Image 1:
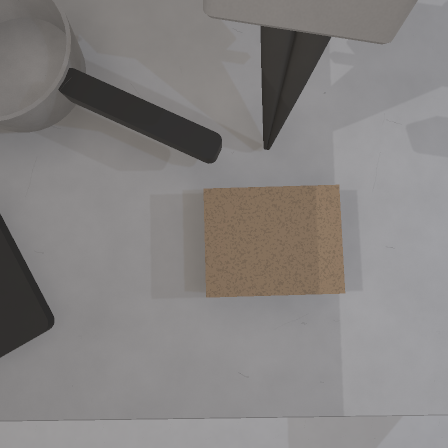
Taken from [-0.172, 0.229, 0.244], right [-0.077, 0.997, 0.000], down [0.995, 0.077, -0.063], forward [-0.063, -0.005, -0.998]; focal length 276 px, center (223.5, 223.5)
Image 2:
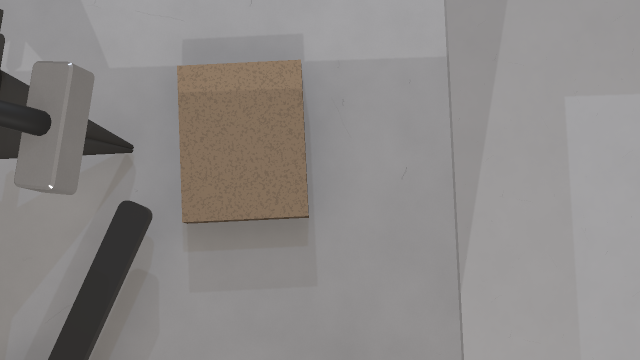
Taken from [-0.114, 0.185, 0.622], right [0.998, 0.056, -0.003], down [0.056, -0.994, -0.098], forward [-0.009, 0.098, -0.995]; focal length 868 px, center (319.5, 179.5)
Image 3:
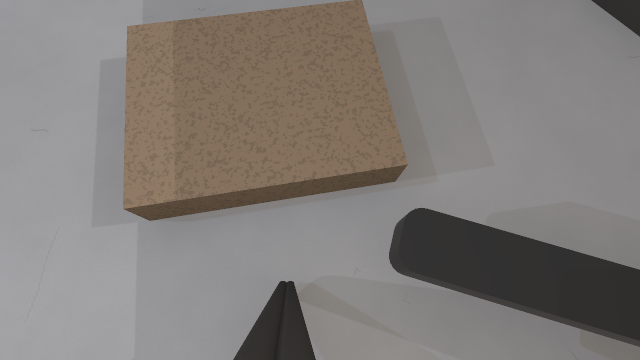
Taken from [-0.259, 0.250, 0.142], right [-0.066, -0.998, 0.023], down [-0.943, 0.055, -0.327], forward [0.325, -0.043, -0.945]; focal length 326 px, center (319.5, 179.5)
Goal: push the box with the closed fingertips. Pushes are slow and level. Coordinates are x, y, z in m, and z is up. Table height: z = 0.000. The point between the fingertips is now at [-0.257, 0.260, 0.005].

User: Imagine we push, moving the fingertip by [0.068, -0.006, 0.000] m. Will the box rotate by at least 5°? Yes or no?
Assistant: Yes
